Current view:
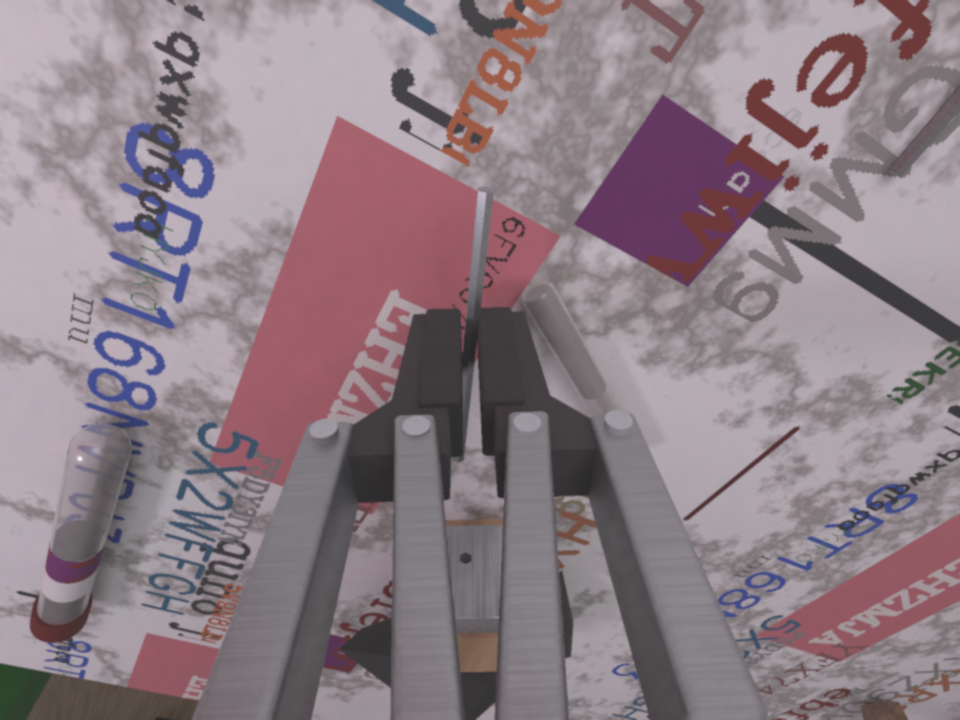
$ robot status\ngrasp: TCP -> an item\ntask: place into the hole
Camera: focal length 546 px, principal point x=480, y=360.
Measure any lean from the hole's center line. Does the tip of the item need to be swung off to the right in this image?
Yes.
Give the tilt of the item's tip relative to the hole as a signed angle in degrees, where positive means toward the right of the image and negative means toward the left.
-7°
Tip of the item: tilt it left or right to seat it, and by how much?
Right by 7°
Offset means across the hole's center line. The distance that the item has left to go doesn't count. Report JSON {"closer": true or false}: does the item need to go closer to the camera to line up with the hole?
{"closer": true}
